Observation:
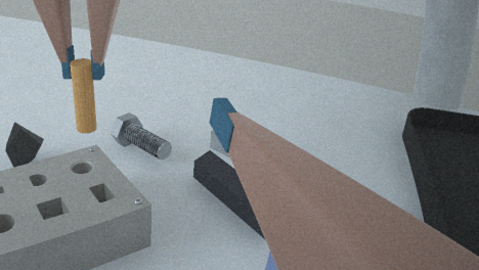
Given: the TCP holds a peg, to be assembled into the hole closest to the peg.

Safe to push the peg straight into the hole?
No. Swing the peg's tail end 3° away from the camera, pivoting on its leading end. Move the peg 5 mm left and 3 mm towards the camera. Then slide it straight in.
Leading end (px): (86, 128)
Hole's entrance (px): (82, 167)
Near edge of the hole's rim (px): (82, 172)
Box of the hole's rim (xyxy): [71, 161, 92, 172]
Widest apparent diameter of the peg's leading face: 20 px
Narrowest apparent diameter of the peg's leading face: 11 px
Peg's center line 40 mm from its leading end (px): (81, 69)
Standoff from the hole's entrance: 27 mm
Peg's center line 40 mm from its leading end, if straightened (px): (81, 68)
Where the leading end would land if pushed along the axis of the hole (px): (89, 163)
